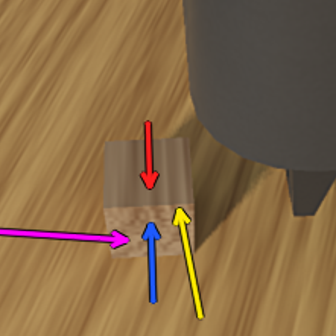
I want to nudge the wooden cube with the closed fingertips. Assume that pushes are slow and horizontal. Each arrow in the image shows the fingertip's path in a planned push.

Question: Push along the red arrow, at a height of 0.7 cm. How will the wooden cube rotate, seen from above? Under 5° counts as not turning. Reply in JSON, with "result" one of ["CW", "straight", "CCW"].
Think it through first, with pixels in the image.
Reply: The push goes from (147, 123) to (149, 186).
In the image, it goes mostly down.
The center of mass is at (149, 198). Projected to the push's height, it's at (150, 208).
The push's line passes through the center of mass.
Pushing down, through the center of mass, slides it with almost no turn.
Answer: {"result": "straight"}
